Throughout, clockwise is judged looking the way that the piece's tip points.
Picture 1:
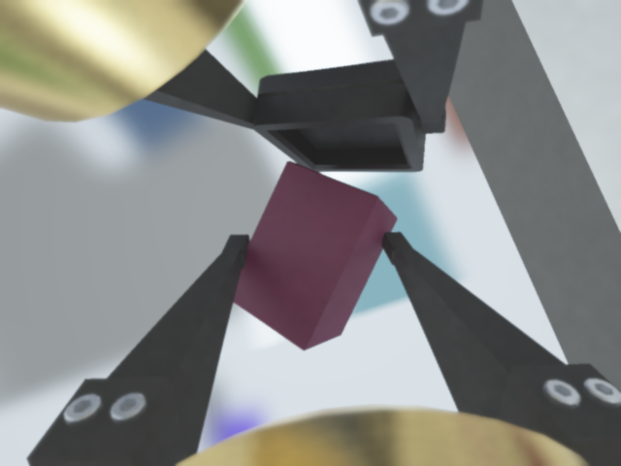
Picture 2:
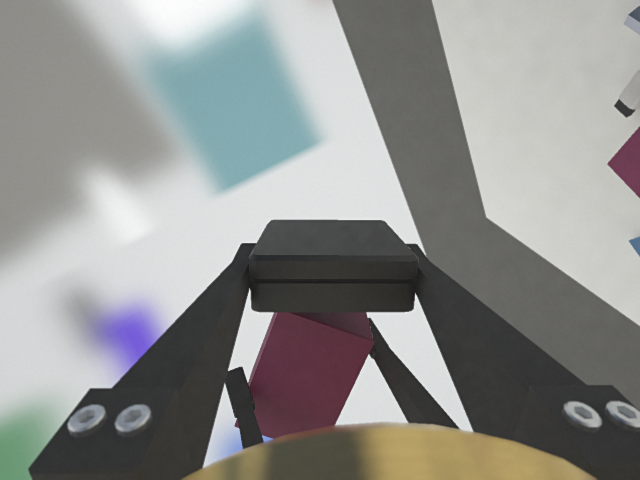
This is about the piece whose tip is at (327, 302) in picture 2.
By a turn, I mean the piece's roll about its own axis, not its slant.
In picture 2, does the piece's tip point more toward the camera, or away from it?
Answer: toward
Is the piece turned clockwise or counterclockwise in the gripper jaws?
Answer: counterclockwise
